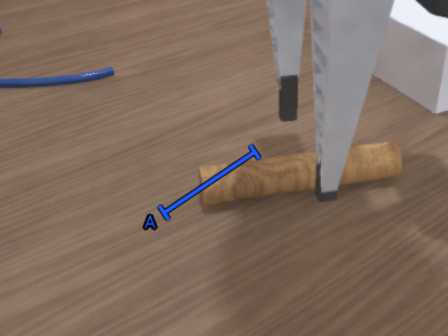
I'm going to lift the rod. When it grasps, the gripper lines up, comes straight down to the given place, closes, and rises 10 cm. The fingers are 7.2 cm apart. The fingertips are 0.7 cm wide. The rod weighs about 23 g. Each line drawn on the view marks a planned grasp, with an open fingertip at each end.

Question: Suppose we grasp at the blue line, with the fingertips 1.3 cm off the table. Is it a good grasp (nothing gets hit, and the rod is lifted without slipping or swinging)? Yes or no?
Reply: No
